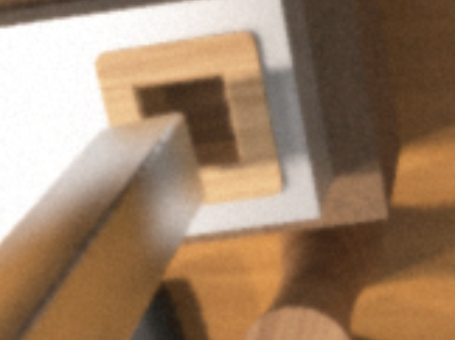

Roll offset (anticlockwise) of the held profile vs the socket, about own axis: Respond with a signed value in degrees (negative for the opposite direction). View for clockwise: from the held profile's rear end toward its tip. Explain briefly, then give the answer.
Across its tip, its midline runs from (139, 120) to (165, 208)
Matched to the socket, that would run from (141, 120) to (163, 208)
So it's rolled about 3° anticlockwise
=> 3
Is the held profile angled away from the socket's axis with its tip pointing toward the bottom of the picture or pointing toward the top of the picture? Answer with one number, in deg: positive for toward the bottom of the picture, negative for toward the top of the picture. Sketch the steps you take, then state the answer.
Tip at (152, 165)
50 mm back along its center line: (77, 271)
If it were straight, that would be at (74, 260)
The difference has a component of 10.9 px toward the bottom of the picture
At about 7.25 px/mm, that's 10.9 / 7.25 = 1.5 mm
Its rear end leans asin(1.5 / 50) = 2° that way, so its tip points toward the top of the picture
=> -2
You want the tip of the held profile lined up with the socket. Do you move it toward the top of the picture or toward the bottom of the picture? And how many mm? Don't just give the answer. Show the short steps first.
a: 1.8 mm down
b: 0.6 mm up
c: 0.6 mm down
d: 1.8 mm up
Tip at (152, 165), socket at (189, 126)
Gap along the axis ≈ 20.4 mm
Pushed straight in, it lands at (176, 135)
Its miss has a component of 9.9 px toward the bottom of the picture
Scale that way ≈ 5.64 px/mm
Offset = 9.9 / 5.64 = 1.8 mm
=> d
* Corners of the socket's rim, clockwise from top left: (137, 88), (222, 76), (240, 163), (157, 174)
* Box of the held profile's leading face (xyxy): [95, 111, 208, 216]
